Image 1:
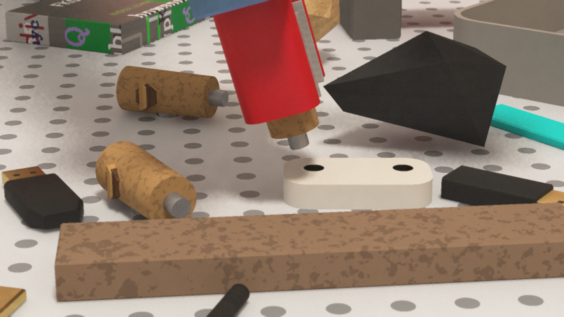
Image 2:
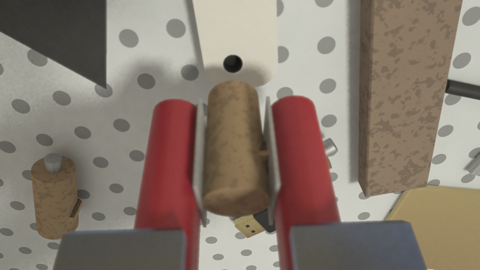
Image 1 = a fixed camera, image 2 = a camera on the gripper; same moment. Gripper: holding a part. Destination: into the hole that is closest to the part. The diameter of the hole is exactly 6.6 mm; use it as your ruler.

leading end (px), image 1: (299,146)
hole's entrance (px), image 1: (313,167)
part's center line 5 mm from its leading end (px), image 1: (295,131)
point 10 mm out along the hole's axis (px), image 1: (314,137)
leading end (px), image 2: (232,85)
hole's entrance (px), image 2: (232,63)
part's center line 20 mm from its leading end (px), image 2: (234,135)
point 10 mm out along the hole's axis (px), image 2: (233,77)
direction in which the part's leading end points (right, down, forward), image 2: [-0.03, -0.80, 0.60]
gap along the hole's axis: 0.007 m
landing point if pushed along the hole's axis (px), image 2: (232,76)
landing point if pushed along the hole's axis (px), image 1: (299,167)
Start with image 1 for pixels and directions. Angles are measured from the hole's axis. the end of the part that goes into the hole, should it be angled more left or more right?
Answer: left
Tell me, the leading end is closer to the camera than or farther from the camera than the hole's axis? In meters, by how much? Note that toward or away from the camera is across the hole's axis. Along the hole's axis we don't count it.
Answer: 0.001 m farther
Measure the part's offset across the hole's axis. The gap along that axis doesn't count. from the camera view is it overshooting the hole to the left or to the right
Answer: to the left
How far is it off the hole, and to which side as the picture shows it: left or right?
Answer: 4 mm to the left
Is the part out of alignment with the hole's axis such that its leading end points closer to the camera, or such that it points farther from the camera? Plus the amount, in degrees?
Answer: 2° closer
